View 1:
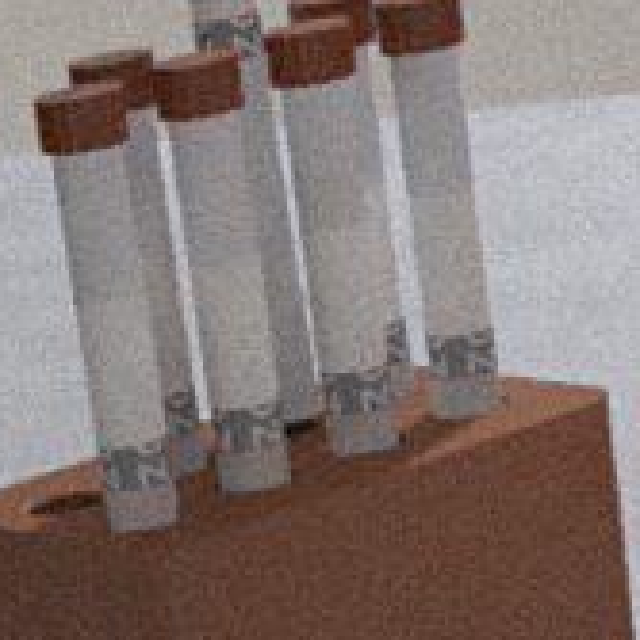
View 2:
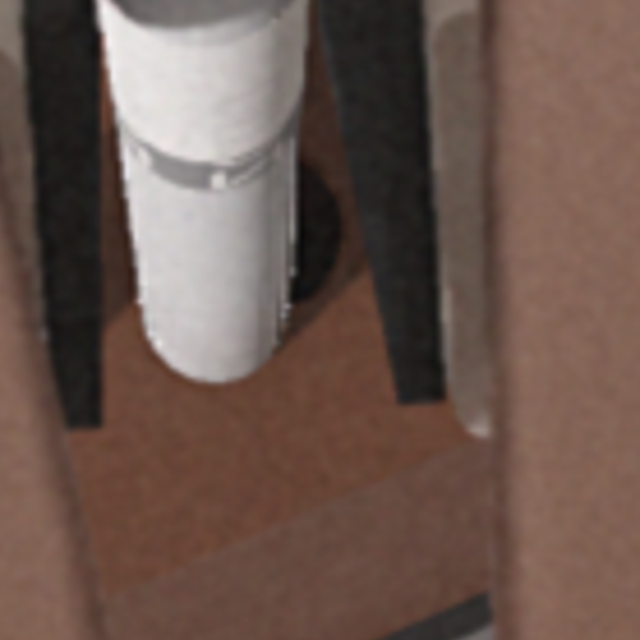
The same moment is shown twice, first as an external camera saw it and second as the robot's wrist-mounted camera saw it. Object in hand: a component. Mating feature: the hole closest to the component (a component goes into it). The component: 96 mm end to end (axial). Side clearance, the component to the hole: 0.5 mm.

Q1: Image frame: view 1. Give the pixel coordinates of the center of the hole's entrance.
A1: [279, 430]
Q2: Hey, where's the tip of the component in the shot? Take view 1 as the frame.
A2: [288, 416]
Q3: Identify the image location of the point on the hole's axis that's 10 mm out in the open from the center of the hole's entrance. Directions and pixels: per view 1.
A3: [268, 357]
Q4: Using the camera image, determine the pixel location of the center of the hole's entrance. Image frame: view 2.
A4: [261, 227]
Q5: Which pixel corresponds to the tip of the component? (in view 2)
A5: [216, 310]
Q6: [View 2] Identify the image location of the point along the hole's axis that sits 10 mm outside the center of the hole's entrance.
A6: [262, 178]
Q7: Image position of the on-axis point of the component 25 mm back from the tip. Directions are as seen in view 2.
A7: [212, 211]
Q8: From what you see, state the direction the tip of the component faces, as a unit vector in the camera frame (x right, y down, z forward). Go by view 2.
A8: [0.02, 0.43, 0.90]
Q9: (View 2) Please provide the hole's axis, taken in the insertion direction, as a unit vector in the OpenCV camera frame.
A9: [0.02, 0.48, 0.88]
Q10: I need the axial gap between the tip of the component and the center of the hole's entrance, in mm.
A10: 0
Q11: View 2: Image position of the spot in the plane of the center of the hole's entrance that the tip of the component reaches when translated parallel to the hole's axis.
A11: [216, 312]
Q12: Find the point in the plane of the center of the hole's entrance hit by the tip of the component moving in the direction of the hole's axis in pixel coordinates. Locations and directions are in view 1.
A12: [289, 419]
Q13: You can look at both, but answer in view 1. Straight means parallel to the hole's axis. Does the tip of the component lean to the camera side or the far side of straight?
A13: It leans to the camera side, by 2.9°.
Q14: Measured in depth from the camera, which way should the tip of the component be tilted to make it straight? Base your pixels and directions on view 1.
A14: Away from the camera
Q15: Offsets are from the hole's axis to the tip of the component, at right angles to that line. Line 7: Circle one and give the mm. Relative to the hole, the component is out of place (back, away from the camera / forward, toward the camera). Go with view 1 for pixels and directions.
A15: Back, away from the camera, 6 mm
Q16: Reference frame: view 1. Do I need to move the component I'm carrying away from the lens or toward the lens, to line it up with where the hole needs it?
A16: I need to move it toward the lens.
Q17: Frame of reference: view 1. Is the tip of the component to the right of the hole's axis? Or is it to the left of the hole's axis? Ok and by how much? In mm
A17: 1 mm right
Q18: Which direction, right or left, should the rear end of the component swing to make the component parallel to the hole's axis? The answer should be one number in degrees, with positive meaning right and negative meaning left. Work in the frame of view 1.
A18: 0.8
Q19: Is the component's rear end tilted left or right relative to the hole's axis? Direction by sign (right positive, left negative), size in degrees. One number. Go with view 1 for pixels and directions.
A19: -0.8
